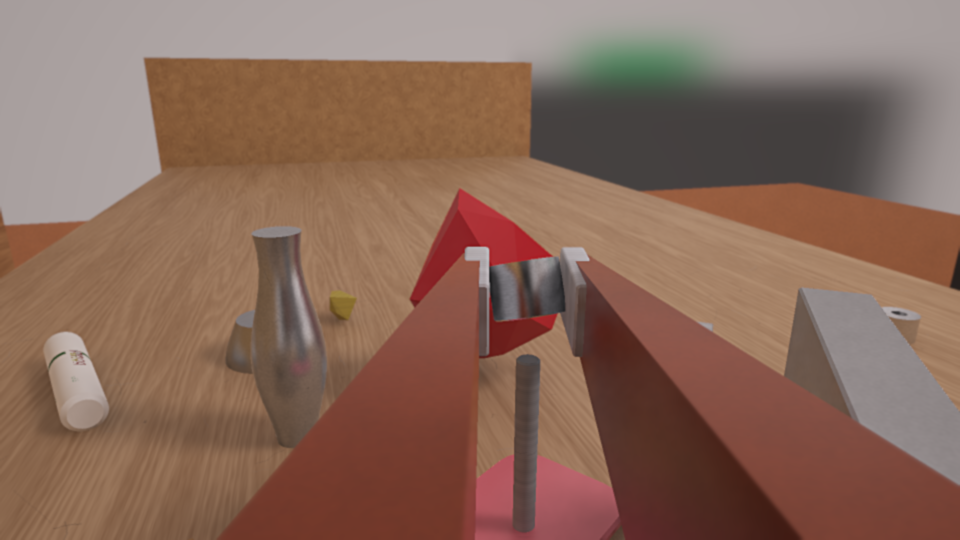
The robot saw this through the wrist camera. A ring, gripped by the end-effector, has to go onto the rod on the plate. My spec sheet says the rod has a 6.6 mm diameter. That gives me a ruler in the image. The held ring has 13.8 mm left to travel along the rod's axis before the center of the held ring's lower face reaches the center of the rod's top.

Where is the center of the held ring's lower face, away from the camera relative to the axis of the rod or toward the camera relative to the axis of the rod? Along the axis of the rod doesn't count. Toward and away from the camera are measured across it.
Toward
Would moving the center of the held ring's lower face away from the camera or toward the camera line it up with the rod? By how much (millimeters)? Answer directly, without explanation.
Away, 3.8 mm
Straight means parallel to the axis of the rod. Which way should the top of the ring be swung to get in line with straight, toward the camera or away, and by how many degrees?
Toward the camera, 18°
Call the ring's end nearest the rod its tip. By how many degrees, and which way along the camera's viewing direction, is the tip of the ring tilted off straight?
18° toward the camera
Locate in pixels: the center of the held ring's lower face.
[530, 315]
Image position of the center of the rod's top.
[528, 358]
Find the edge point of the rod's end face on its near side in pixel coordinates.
[528, 363]
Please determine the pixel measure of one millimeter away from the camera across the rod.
1.6
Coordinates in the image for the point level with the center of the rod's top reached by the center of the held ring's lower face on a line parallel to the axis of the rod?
[529, 364]
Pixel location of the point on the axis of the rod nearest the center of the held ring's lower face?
[529, 310]
